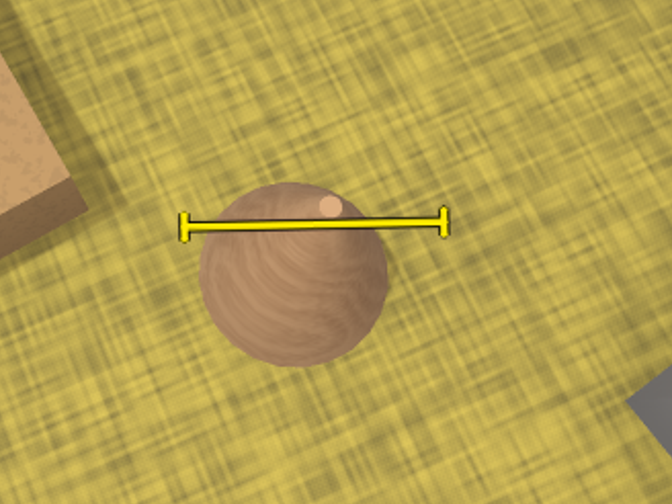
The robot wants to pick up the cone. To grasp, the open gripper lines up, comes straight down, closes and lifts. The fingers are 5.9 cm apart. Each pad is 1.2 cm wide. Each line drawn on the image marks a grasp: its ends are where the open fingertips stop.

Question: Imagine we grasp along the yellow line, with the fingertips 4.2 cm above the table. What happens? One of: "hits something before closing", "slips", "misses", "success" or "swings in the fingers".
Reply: success
